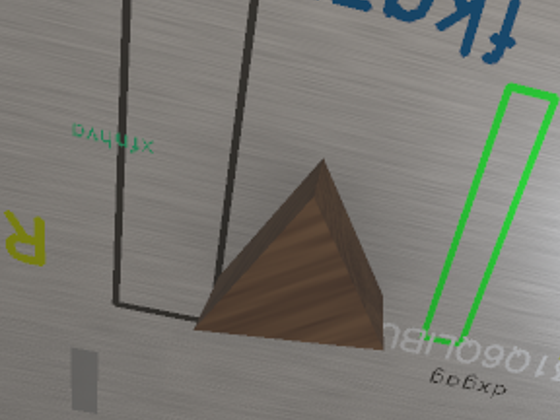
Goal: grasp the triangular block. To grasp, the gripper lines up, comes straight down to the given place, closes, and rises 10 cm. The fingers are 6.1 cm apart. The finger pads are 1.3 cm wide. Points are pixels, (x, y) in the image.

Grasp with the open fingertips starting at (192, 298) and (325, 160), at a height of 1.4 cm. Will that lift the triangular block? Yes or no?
Yes
